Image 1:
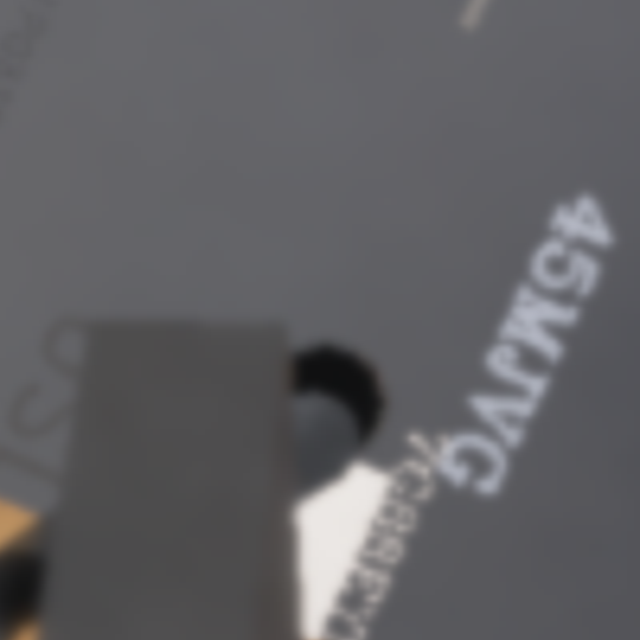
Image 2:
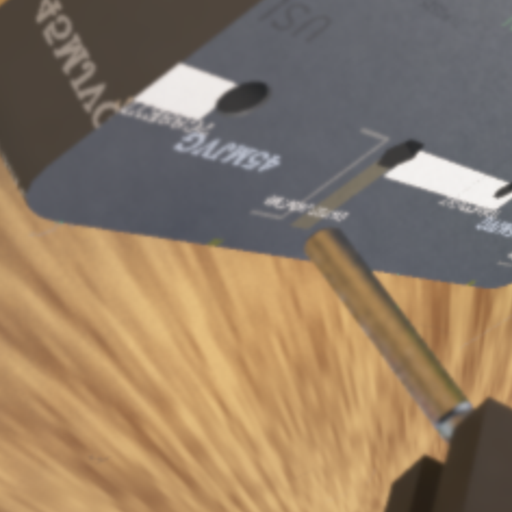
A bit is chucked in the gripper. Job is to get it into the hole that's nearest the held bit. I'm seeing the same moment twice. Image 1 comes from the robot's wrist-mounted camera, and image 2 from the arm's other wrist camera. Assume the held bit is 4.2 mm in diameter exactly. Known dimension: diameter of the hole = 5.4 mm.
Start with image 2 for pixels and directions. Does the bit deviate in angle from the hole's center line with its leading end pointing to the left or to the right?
Left

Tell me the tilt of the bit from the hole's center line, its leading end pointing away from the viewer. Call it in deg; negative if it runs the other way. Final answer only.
7

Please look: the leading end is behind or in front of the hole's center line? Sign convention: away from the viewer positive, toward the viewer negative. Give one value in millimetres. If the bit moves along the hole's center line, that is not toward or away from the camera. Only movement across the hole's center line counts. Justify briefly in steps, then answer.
Leading end at [321, 238], hole at [243, 99]
Gap along the axis ≈ 16.9 mm
Pushed straight in, it lands at [243, 104]
Its miss has a component of 4.3 px away from the viewer
Scale that way ≈ 5.16 px/mm
Offset = 4.3 / 5.16 = 0.8 mm
So: 0.8
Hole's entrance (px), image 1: [325, 403]
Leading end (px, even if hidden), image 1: [313, 441]
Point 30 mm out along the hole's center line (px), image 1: [266, 493]
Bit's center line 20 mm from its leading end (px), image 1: [188, 509]
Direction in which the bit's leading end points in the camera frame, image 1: [0.07, -0.02, 1.00]
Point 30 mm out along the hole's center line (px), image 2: [384, 342]
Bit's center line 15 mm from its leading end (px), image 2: [403, 348]
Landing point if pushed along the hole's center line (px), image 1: [342, 396]
